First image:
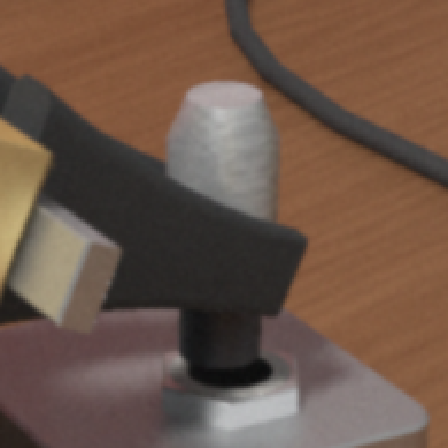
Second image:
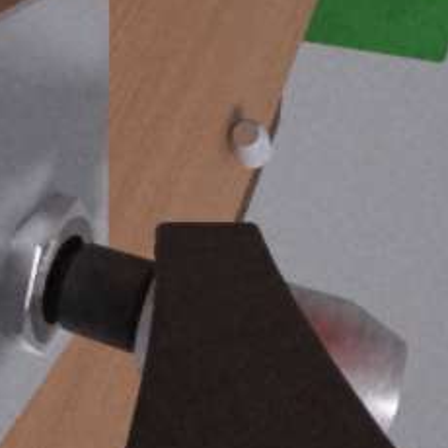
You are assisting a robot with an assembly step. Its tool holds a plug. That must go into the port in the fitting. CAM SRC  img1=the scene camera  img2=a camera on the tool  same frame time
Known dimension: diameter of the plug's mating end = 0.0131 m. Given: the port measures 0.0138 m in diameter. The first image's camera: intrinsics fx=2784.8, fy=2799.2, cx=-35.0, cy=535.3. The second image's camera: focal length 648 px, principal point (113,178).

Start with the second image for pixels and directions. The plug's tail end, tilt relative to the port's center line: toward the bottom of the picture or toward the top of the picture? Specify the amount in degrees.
0°

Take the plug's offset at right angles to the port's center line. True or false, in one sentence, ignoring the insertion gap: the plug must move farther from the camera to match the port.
True, it must move farther from the camera.
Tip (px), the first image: (219,362)
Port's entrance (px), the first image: (229,370)
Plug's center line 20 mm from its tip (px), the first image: (221,245)
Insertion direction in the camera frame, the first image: [0.03, 0.87, 0.49]
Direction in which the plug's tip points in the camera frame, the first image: [0.03, 0.87, 0.49]
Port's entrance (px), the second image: (64,279)
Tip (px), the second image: (68,282)
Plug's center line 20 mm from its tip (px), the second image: (200,324)
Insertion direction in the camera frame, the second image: [-0.91, -0.23, 0.34]
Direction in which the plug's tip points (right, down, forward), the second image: [-0.91, -0.23, 0.34]
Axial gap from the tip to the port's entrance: 1.4 mm
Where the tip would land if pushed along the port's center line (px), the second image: (59,279)
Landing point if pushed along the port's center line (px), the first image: (219,369)
